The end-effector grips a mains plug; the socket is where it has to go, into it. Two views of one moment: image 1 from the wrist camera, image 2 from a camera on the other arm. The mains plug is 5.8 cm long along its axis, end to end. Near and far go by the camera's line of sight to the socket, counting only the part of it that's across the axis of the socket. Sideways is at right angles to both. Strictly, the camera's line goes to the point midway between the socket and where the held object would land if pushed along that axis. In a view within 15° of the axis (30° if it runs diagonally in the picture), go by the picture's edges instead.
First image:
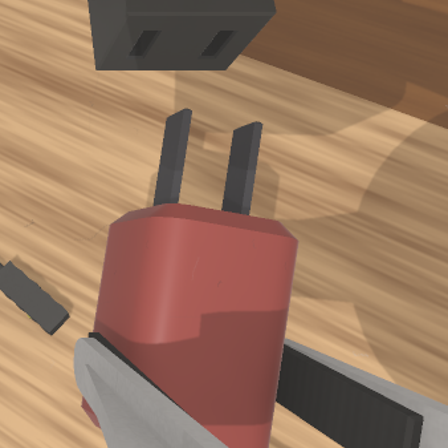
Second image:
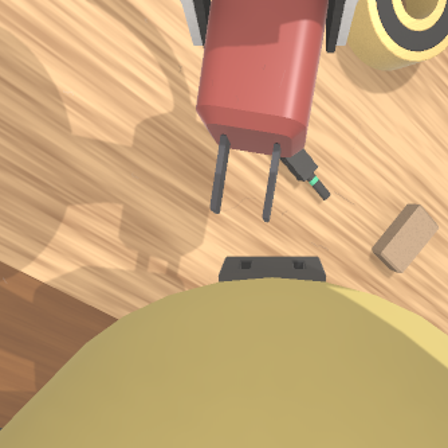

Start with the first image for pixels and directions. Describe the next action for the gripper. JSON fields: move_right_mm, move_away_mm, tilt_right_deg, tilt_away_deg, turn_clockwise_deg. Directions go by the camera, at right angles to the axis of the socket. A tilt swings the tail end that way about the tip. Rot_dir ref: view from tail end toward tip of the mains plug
{"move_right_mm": -3.2, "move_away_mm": -10.4, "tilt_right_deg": 16, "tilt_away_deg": -9, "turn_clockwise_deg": -4}
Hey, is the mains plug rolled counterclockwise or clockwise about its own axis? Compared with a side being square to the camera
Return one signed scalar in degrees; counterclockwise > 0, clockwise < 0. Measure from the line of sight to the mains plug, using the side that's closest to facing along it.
-28
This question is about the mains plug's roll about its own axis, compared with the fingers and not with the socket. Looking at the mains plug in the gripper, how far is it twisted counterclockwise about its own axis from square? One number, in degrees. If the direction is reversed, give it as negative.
-3
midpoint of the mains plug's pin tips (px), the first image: [213, 118]
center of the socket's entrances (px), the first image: [180, 45]
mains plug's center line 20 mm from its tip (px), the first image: [197, 229]
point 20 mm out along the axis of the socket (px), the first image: [197, 150]
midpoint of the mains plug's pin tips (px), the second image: [240, 216]
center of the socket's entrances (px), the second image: [272, 264]
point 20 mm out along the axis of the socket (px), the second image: [272, 176]
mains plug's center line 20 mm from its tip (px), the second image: [253, 132]
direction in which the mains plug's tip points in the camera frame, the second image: [-0.17, 0.98, 0.12]
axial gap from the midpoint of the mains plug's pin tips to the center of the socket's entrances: 10 mm
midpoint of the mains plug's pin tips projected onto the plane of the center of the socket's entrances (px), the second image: [241, 256]
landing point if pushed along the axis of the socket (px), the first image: [205, 70]
